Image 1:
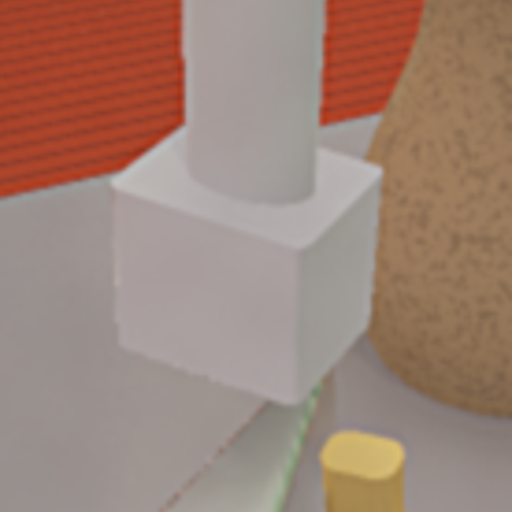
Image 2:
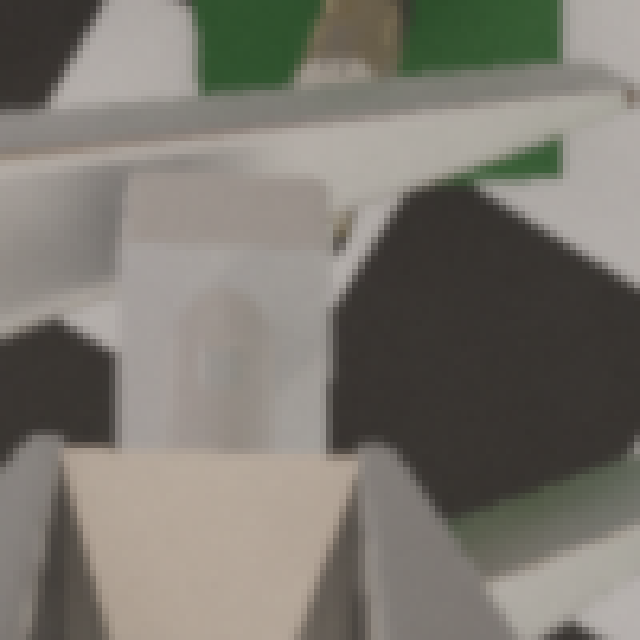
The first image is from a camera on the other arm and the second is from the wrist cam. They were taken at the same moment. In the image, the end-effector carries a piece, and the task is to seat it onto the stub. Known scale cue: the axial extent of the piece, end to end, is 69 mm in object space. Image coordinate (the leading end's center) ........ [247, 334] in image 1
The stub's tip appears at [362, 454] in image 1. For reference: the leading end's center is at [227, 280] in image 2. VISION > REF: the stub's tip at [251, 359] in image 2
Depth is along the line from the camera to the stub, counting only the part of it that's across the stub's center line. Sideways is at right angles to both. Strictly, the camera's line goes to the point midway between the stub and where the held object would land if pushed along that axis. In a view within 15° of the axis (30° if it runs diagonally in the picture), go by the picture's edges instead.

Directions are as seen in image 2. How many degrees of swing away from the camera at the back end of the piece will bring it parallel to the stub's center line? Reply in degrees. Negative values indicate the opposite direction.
-2.2
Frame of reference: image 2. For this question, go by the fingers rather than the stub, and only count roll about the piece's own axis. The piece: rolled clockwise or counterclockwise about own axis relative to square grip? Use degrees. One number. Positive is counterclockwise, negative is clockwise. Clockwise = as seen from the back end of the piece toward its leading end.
0.0
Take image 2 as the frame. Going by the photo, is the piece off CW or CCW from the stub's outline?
It's off 4.3° CW.
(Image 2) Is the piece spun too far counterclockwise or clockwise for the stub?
Clockwise
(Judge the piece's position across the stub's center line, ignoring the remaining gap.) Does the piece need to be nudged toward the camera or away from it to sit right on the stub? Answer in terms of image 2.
Away from it
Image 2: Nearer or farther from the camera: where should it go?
farther
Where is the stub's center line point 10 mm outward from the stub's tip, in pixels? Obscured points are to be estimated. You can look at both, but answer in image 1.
[358, 371]
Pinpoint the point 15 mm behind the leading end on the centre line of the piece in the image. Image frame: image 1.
[250, 184]
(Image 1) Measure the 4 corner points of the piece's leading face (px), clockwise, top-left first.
[113, 347], [204, 264], [373, 321], [295, 411]
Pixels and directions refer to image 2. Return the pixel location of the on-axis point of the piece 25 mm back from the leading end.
[219, 411]
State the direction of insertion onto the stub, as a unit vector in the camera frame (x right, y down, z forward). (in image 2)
[0.07, -0.44, 0.90]
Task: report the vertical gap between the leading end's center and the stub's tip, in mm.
11.6
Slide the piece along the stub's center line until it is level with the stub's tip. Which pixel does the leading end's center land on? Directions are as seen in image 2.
[244, 238]
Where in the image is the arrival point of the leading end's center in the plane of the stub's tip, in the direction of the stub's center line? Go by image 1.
[259, 431]
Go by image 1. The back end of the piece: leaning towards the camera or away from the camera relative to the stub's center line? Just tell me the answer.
Away
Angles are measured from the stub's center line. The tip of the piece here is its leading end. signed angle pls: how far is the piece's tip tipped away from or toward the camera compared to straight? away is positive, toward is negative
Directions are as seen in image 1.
-2.7°
